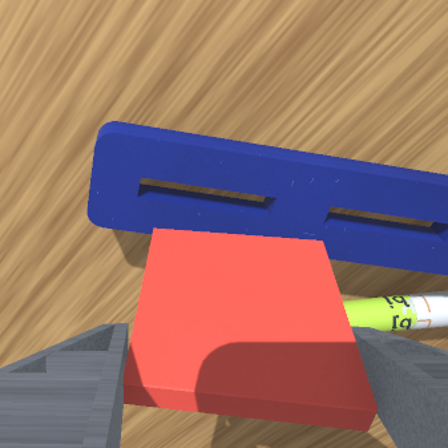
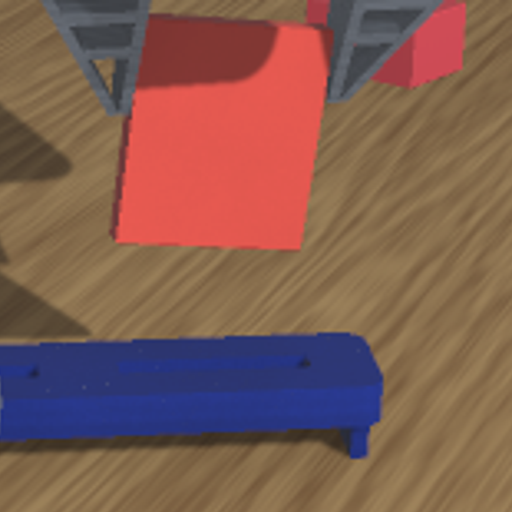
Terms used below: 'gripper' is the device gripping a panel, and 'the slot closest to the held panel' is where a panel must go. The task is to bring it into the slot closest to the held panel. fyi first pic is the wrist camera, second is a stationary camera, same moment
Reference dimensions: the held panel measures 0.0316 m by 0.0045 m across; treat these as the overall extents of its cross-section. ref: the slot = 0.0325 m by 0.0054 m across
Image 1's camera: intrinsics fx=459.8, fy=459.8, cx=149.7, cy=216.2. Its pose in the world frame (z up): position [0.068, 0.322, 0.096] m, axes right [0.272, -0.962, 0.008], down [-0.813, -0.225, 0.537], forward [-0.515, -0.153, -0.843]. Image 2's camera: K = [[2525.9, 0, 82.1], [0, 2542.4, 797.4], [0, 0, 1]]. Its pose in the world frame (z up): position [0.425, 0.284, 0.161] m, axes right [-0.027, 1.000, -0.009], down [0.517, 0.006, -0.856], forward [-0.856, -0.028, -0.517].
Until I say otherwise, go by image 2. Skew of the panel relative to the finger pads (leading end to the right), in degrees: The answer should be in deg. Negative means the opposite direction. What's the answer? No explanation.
-6

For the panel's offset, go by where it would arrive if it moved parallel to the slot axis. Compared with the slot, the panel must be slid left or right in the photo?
Right

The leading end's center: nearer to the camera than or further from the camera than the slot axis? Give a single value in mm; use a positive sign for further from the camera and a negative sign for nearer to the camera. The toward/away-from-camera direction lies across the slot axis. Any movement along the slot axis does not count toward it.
-3.5

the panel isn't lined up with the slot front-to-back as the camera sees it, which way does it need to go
back, away from the camera

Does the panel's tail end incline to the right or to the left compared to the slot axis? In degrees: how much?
right, 7°

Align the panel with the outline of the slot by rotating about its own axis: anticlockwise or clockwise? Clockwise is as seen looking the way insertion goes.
clockwise

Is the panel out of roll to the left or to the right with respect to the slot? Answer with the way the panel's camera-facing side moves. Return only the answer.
right

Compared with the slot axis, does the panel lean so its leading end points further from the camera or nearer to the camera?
nearer
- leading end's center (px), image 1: [235, 243]
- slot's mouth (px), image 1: [207, 197]
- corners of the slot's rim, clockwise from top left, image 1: [140, 177], [276, 198], [269, 216], [137, 197]
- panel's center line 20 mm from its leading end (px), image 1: [239, 318]
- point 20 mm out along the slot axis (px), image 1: [218, 248]
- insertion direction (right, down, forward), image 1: [-0.01, -0.54, 0.84]
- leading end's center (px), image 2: [205, 243]
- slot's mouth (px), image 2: [213, 364]
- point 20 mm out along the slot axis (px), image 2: [216, 249]
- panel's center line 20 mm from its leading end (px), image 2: [222, 120]
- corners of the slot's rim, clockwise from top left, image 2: [117, 361], [306, 354], [311, 366], [119, 373]
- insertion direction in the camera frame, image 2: [0.01, 0.86, 0.52]
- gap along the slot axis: 22.2 mm
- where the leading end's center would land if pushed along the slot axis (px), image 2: [203, 371]
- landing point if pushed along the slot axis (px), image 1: [219, 187]
